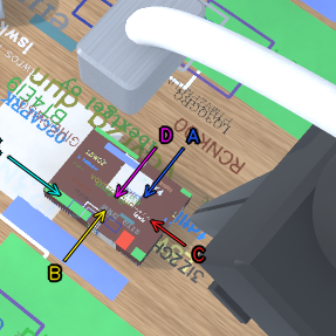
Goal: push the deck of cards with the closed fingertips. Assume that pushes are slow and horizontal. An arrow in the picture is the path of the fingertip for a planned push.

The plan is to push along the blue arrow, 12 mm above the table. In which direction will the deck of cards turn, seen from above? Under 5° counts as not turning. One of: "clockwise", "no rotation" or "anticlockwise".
clockwise

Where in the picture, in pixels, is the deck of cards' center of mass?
(117, 195)

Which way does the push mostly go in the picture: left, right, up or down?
down

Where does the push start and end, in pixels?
From (183, 148) to (145, 196)
